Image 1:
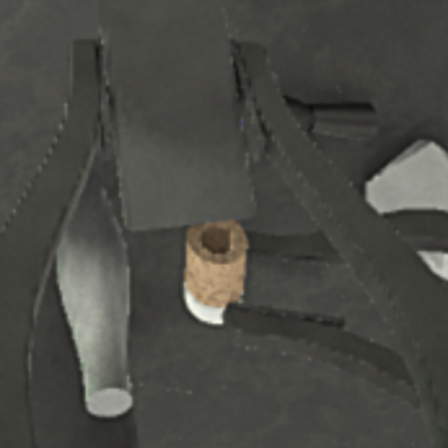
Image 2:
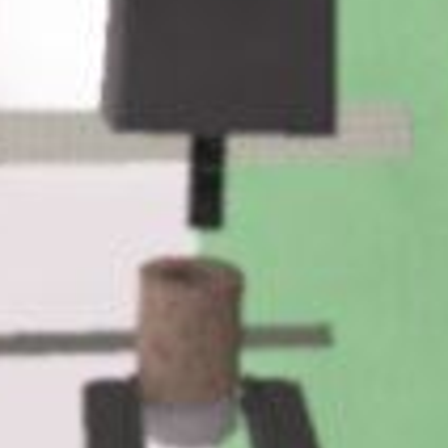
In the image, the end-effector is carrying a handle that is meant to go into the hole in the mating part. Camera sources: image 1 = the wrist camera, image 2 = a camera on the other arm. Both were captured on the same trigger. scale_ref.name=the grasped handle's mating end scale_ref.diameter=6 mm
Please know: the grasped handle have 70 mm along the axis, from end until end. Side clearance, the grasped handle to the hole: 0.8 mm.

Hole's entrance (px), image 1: (216, 238)
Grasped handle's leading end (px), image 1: (188, 217)
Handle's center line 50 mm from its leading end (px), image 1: (165, 58)
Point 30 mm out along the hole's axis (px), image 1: (221, 149)
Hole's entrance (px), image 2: (190, 272)
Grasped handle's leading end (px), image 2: (204, 228)
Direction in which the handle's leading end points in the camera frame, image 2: [-0.02, 0.99, 0.12]
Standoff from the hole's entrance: 4.1 mm
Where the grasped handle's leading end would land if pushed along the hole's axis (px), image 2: (203, 255)
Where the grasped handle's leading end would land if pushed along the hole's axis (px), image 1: (187, 229)
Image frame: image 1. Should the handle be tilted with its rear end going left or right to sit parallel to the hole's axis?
Right
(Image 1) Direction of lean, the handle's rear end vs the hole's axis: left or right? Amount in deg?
Left, 6.7 deg
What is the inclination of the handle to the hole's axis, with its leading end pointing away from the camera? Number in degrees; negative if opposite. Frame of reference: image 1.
0.1
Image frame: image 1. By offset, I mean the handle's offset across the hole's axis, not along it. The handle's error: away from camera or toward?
Away from the camera.
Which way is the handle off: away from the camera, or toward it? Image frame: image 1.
away
